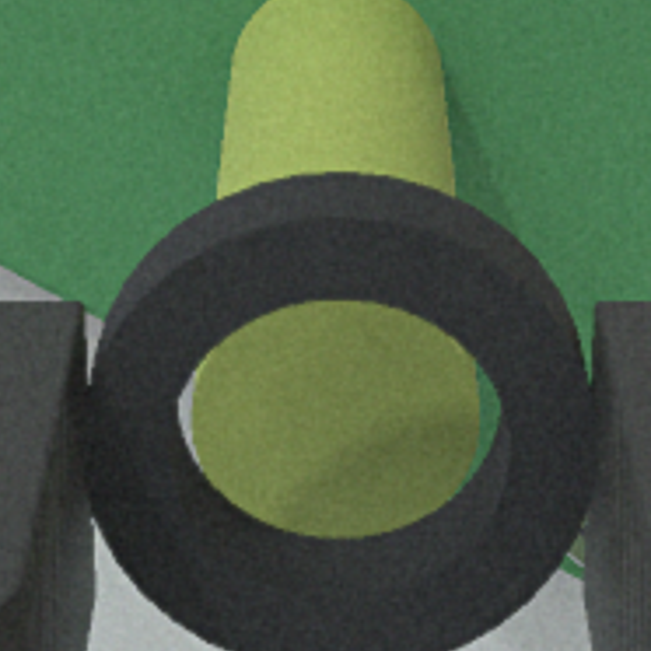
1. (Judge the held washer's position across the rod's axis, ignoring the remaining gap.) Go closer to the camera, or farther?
Farther.
